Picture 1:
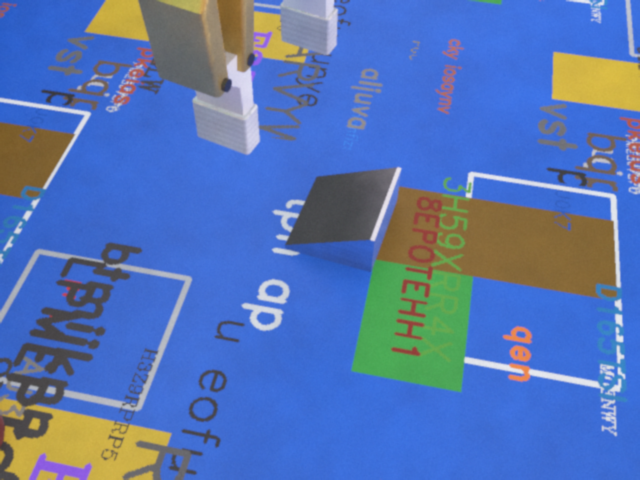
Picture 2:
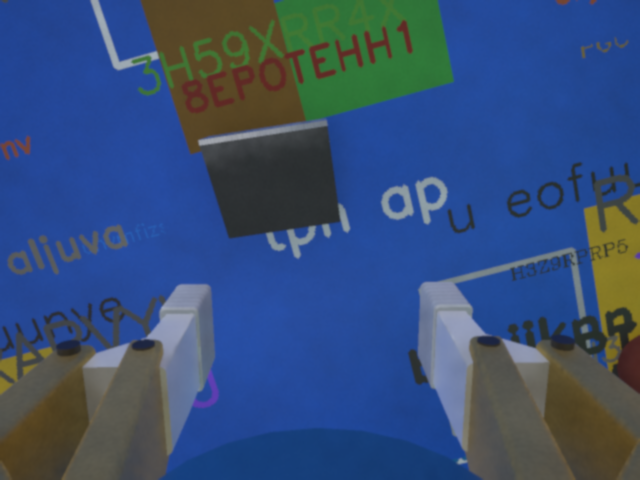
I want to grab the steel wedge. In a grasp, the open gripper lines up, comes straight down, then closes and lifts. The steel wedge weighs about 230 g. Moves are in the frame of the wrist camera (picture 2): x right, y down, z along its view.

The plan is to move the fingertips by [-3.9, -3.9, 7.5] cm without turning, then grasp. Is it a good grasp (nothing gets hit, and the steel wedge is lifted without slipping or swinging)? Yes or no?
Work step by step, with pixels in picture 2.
Open fingertips: [153, 202] and [292, 201]
Their height above the table: 0.6 cm
Way in: a finger hits the steel wedge at [294, 177].
Answer: No

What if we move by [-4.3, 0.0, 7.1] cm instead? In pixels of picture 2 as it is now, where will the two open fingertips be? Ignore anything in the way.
[141, 296] and [282, 295]

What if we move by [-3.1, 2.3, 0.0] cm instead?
[103, 405] and [309, 403]
